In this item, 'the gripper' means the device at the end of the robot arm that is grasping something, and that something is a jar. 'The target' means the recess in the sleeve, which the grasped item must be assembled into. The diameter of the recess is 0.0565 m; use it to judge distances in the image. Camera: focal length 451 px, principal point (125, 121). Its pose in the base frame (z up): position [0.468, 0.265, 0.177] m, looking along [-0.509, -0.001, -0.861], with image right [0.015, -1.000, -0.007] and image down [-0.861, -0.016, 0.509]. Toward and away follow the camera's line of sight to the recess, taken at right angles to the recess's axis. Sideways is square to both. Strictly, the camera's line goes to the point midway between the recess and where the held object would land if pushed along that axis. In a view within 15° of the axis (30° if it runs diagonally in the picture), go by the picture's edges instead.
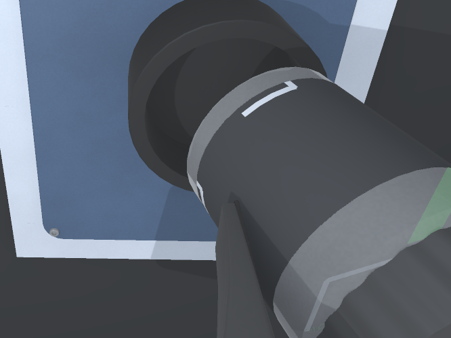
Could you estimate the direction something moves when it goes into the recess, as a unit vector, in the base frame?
[0.00, 0.00, -1.00]
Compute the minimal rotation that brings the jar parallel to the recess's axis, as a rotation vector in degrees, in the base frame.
[-18, 3, 0]
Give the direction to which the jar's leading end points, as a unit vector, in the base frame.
[0.05, 0.32, -0.95]
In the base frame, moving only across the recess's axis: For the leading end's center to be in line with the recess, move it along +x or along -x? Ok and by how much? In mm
2.0 mm -x
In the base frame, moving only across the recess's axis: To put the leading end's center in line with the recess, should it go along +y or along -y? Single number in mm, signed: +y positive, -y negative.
6.8
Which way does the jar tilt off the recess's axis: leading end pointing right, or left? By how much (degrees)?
15° left
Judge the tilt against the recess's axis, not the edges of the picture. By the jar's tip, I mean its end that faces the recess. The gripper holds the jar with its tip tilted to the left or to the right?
The tip is tilted to the left.
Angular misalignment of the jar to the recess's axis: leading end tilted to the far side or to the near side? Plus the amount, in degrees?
11° to the near side
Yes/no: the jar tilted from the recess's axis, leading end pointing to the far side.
no
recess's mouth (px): (227, 117)
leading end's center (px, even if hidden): (261, 140)
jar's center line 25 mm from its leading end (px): (313, 194)
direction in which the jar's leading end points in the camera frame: [-0.31, -0.53, 0.79]
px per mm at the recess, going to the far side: 2.5
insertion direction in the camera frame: [0.01, -0.51, 0.86]
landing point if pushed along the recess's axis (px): (248, 113)
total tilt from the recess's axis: 19°
